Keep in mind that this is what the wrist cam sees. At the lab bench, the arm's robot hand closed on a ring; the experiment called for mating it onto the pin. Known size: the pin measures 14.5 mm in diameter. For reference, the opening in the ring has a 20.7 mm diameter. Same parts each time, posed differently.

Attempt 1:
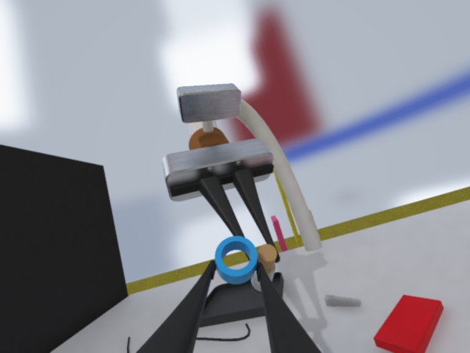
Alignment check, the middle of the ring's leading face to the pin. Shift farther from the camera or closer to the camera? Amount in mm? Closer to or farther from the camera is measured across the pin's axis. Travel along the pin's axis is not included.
14.8 mm farther

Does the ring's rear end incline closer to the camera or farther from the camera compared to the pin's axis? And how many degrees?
0.5 degrees closer

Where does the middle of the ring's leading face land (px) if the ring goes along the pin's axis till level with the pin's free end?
(236,265)

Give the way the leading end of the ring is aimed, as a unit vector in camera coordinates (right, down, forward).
[0.01, 0.77, 0.64]

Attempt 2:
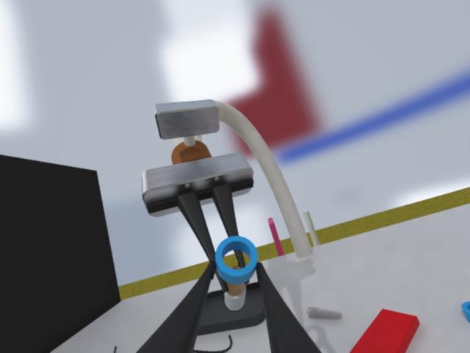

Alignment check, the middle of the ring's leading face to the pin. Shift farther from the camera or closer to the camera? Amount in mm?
0.0 mm

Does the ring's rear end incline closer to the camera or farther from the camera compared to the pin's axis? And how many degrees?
0.0 degrees

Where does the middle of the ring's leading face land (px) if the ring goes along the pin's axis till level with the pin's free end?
(235,274)

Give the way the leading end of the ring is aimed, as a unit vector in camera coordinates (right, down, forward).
[-0.03, 0.77, 0.64]

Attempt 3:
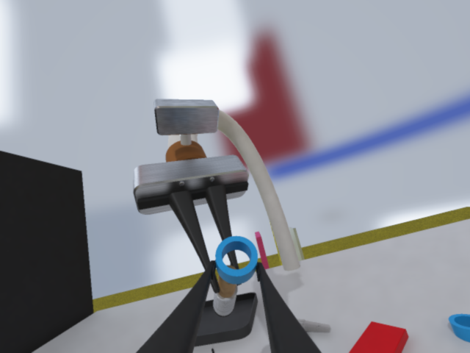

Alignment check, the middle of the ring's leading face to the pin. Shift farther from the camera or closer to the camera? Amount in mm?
2.7 mm closer

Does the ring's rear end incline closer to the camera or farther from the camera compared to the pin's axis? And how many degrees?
4.3 degrees closer

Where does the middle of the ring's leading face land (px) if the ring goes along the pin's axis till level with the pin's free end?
(234,271)

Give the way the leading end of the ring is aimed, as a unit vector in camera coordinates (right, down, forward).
[-0.03, 0.77, 0.64]

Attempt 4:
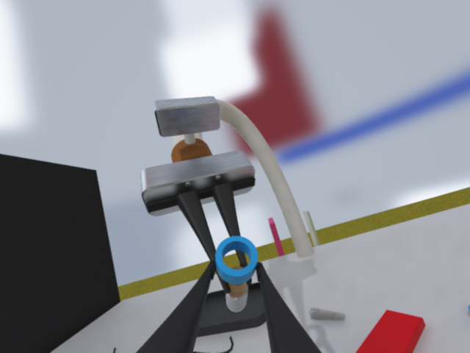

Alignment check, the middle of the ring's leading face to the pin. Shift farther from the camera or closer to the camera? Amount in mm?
2.5 mm closer

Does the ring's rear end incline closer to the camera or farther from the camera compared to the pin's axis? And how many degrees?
0.3 degrees closer

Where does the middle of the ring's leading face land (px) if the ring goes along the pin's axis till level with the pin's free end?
(235,272)

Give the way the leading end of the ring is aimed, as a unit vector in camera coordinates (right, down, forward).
[-0.04, 0.76, 0.64]

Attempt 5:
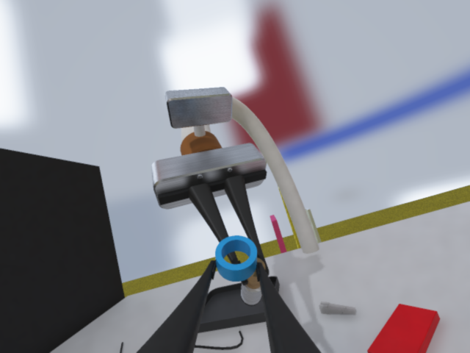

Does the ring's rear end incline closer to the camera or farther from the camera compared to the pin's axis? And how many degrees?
10.3 degrees farther

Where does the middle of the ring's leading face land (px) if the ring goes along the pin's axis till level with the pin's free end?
(236,266)

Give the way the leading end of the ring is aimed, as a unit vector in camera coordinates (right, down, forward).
[0.02, 0.87, 0.49]

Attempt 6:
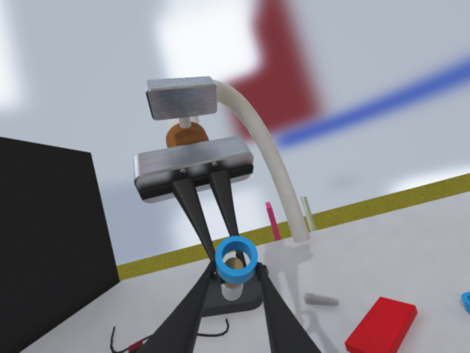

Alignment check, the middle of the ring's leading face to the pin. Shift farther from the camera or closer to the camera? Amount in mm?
0.9 mm closer

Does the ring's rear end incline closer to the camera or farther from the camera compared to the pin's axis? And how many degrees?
4.4 degrees farther

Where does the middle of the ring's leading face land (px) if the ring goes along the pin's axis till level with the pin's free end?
(236,265)

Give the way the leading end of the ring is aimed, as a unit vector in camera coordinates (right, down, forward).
[-0.03, 0.77, 0.64]

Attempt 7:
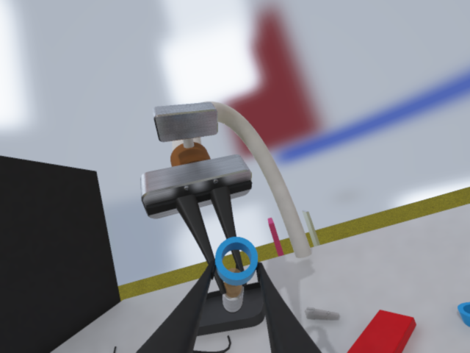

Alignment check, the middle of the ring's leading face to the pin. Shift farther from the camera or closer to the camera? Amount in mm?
0.1 mm closer

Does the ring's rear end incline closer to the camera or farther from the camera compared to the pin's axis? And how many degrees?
6.6 degrees closer

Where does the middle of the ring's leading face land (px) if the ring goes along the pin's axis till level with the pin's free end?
(235,277)

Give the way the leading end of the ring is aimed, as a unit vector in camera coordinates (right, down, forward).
[-0.03, 0.69, 0.72]

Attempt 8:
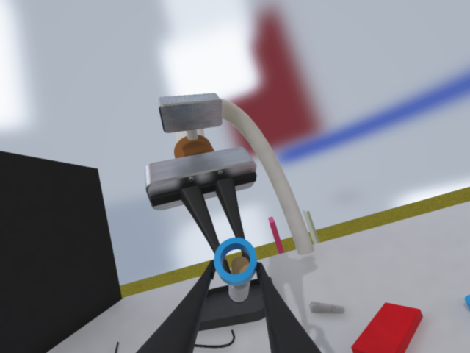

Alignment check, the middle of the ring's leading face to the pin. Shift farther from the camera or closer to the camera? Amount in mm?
5.6 mm farther

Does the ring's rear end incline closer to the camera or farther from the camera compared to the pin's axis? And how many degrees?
10.4 degrees closer

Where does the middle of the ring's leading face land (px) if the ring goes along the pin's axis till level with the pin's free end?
(236,271)

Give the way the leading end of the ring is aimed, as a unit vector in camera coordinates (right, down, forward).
[0.08, 0.64, 0.76]
